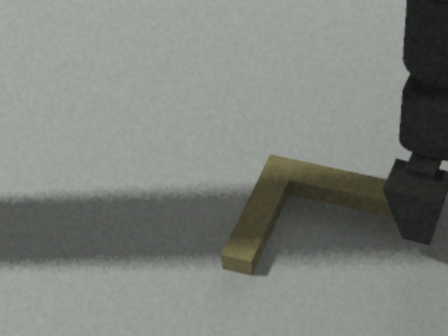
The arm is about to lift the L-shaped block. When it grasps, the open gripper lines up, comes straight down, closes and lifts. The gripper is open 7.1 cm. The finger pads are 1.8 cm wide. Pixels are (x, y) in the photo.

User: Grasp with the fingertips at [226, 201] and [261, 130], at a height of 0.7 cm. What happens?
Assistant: The fingers miss it, and close on air.
